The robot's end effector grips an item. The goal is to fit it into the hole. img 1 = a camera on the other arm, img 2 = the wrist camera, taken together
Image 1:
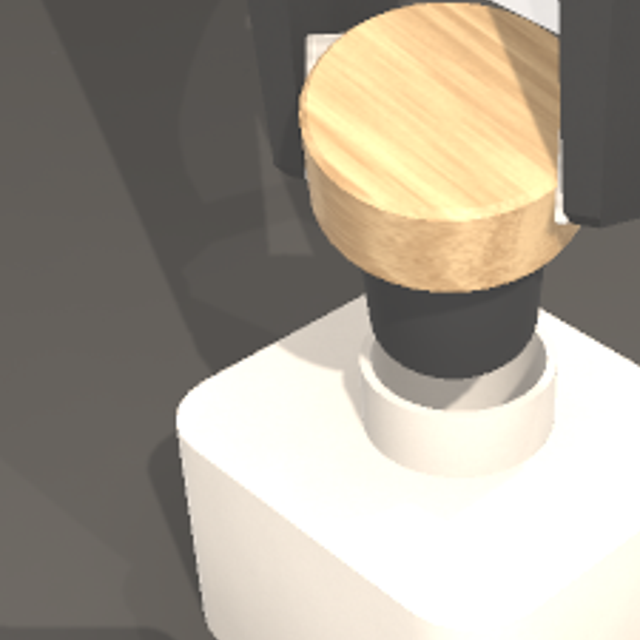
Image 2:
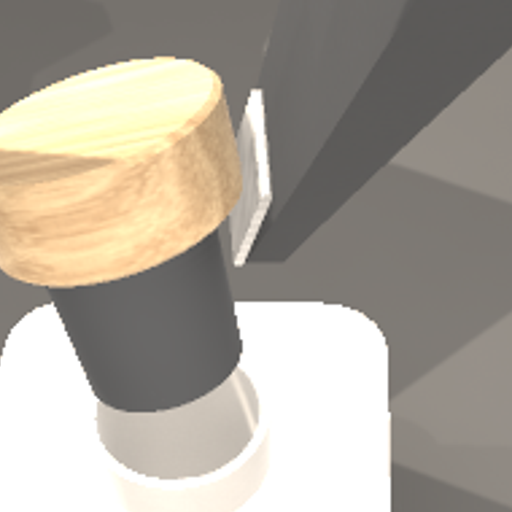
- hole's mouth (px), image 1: [458, 355]
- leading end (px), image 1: [454, 310]
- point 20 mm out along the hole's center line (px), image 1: [459, 251]
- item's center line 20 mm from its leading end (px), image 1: [451, 225]
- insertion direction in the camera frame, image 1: [-0.04, 0.73, 0.68]
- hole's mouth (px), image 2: [175, 410]
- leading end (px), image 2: [164, 360]
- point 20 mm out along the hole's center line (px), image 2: [164, 336]
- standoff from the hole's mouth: 10.9 mm
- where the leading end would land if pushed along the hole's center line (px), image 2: [170, 399]
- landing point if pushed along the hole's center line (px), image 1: [453, 365]
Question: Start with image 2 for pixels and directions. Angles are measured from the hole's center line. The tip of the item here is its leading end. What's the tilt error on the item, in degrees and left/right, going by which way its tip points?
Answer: 8° right
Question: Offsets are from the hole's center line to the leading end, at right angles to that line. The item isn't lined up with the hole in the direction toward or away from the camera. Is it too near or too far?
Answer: Too far
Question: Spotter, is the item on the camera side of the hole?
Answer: No
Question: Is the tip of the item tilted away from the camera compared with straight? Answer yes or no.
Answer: no
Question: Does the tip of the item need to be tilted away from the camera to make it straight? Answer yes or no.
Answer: yes
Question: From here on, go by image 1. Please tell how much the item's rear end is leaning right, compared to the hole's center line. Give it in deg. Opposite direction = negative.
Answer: -1
